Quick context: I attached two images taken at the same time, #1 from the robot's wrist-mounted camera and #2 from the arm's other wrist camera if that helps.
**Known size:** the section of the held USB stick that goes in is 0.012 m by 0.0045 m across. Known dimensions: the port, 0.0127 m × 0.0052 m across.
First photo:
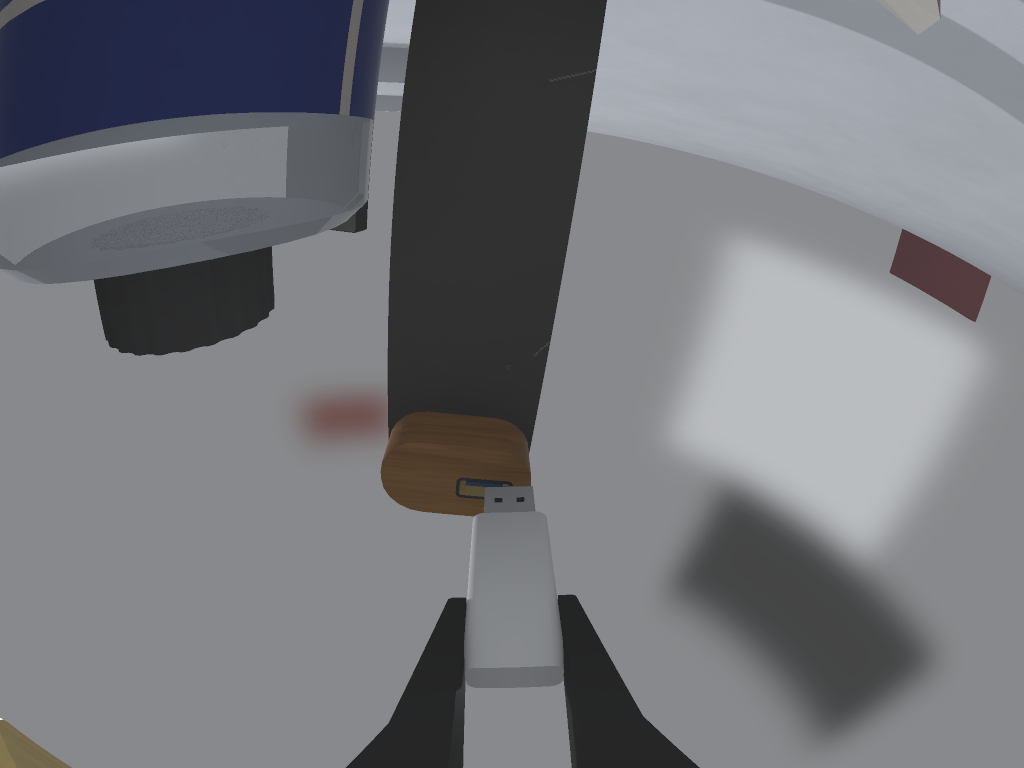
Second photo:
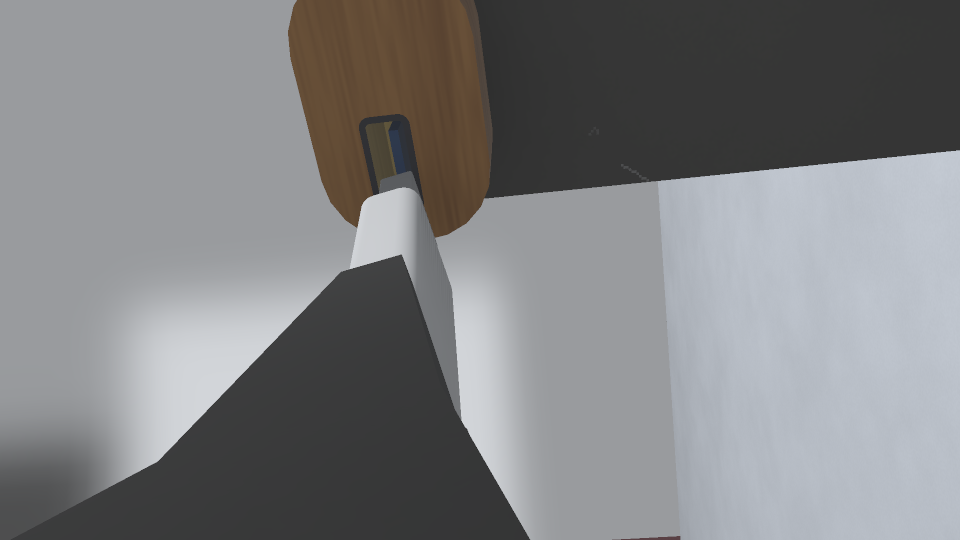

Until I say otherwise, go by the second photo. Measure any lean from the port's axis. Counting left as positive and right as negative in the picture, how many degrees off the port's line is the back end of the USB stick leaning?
-5°

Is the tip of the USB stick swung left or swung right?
It's swung left.

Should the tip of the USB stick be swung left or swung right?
It should be swung right.

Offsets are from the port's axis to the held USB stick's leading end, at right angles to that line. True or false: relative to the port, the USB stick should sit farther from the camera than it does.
False

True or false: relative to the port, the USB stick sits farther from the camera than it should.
True

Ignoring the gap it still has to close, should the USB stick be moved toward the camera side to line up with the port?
Yes

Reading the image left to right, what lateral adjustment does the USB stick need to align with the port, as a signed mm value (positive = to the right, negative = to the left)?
-4.4 mm

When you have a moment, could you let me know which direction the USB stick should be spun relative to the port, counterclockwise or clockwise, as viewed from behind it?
Clockwise

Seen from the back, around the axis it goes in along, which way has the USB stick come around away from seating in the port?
Counterclockwise

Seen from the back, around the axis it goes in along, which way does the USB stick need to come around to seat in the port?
Clockwise

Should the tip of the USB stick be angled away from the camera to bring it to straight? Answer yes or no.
no

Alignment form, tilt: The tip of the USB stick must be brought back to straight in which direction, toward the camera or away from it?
The tip must be brought back 5° toward the camera.
